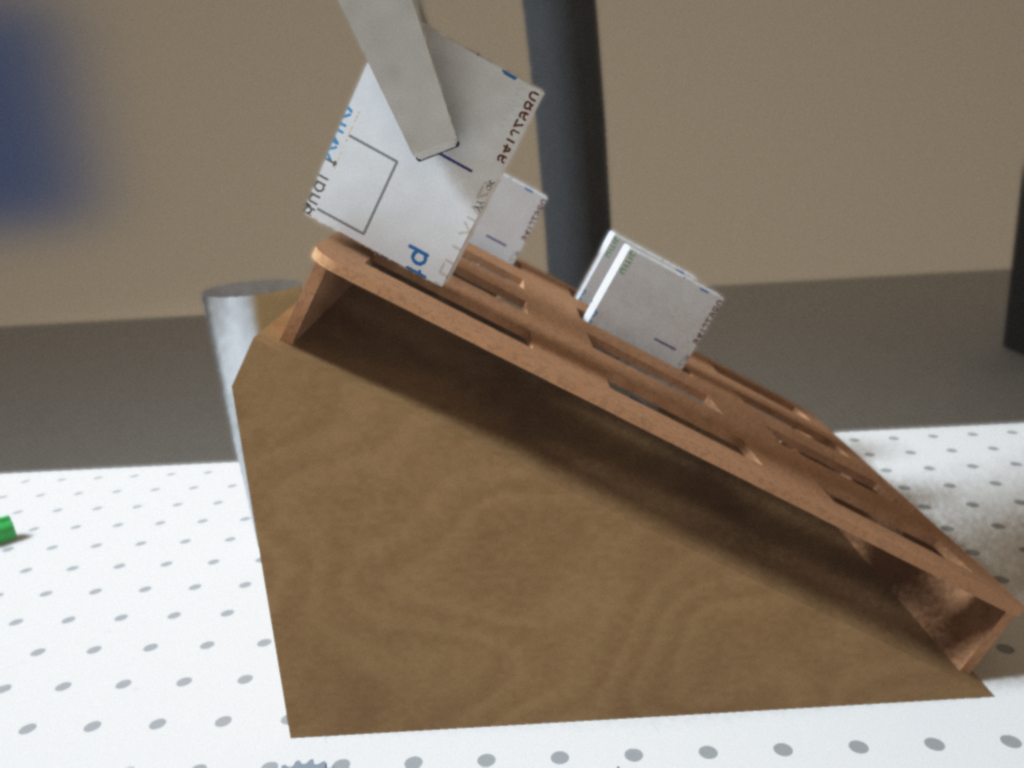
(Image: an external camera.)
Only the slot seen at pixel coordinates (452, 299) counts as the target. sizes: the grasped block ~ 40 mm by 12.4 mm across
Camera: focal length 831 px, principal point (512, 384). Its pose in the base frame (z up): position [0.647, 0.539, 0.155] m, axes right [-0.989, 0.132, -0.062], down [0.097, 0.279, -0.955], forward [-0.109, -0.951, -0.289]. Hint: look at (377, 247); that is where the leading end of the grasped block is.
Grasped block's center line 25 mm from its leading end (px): (418, 160)
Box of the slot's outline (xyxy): [364, 252, 532, 348]
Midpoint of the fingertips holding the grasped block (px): (443, 157)
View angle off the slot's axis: 79°
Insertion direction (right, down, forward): [-0.46, 0.85, 0.25]
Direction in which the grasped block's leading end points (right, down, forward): [-0.47, 0.83, 0.30]
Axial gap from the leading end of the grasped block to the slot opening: 2.8 mm
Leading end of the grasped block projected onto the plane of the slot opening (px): (373, 257)
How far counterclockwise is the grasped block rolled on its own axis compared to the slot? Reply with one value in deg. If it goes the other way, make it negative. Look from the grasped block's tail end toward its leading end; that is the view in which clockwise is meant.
-6
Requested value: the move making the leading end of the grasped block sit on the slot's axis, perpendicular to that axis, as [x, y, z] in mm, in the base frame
[-19.6, 4.3, -12.1]
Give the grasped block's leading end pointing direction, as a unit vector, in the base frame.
[0.51, -0.12, -0.85]
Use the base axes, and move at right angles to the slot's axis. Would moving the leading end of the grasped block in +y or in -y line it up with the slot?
+y
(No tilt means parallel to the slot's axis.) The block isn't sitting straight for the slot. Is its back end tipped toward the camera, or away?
Toward
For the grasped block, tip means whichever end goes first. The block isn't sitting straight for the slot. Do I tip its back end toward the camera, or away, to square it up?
Away
